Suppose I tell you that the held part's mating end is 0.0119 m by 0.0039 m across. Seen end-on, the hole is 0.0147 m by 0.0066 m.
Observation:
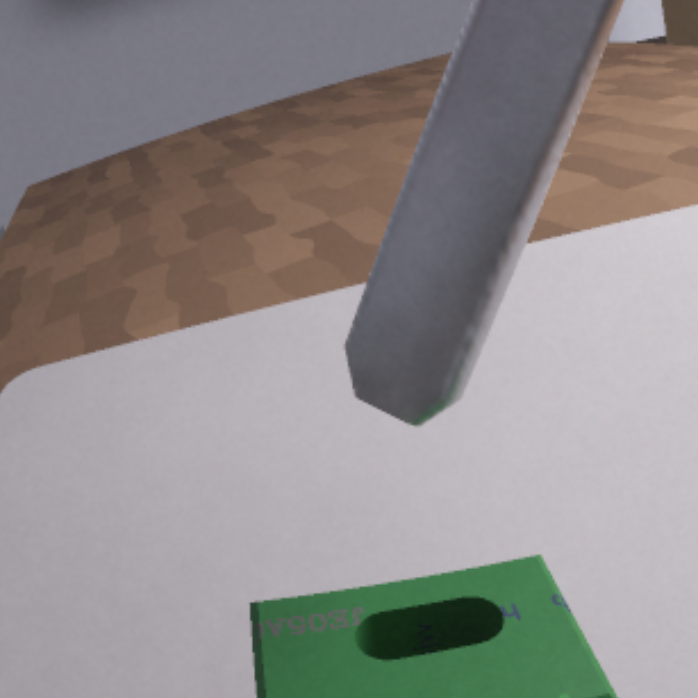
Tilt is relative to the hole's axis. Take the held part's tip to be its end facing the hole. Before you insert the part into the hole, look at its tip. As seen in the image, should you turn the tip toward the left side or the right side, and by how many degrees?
The right side, 22 degrees

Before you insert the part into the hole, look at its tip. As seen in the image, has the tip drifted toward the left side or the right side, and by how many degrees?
The left side, 22 degrees

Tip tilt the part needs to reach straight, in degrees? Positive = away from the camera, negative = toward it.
+4°

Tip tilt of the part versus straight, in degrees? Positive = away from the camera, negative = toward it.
-4°

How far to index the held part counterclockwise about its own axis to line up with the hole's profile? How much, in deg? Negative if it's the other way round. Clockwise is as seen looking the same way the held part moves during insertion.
32

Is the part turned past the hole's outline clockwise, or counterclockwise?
clockwise

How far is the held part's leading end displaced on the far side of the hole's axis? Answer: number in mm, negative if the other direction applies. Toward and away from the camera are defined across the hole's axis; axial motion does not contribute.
9.7

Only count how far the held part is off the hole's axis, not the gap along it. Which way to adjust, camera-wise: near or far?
Near.

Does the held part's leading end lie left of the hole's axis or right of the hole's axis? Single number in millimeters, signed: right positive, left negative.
-2.7

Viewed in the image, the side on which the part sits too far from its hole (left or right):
Left
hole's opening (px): (430, 627)
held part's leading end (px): (388, 408)
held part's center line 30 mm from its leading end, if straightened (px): (371, 78)
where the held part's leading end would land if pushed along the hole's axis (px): (399, 563)
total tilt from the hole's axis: 23 degrees
